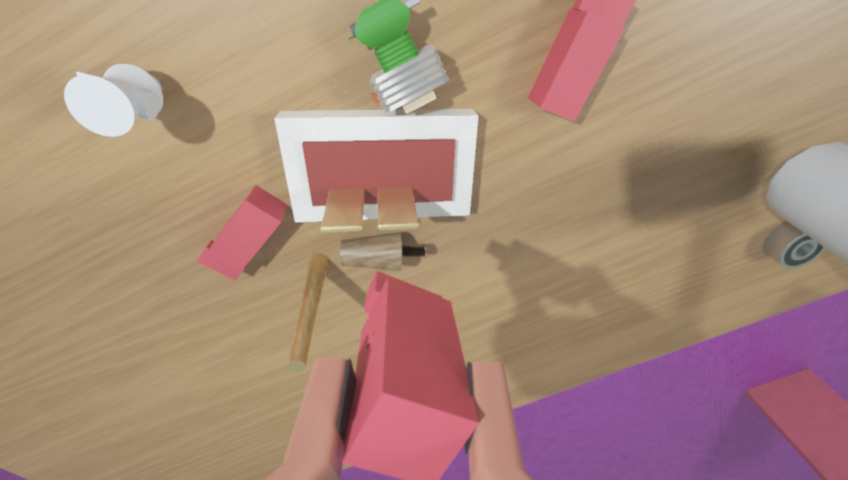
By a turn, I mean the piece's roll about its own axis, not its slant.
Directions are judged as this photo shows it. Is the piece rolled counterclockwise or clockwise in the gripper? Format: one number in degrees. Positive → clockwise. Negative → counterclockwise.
25.0
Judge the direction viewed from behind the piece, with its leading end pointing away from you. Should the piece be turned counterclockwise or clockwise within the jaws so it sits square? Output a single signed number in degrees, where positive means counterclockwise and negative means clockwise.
25.0
